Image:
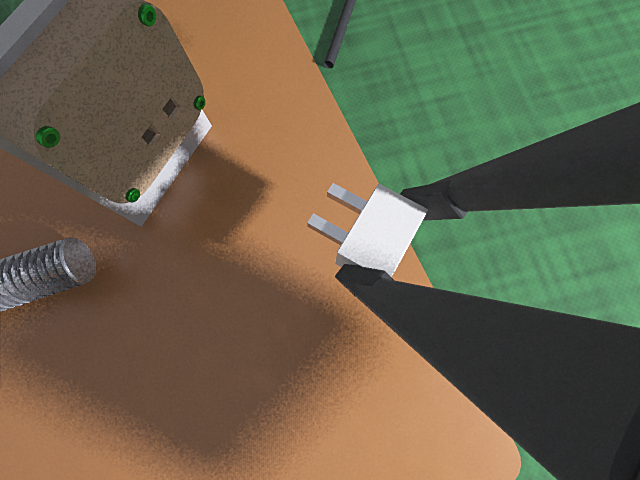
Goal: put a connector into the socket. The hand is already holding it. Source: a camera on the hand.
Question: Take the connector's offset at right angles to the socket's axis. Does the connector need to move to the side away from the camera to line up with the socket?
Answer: No
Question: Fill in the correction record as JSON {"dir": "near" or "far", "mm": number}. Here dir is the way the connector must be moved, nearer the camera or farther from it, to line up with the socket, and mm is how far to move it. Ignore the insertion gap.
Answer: {"dir": "near", "mm": 2}
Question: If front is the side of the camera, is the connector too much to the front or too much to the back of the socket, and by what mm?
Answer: Too much to the back, 2 mm.
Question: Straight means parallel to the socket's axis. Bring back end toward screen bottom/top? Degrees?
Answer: Toward screen top, 2°
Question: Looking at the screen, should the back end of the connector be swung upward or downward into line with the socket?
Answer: upward
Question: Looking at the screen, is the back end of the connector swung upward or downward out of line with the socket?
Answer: downward
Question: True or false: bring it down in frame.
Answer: False
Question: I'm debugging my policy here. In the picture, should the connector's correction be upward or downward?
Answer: Upward
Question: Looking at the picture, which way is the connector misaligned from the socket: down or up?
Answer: Down
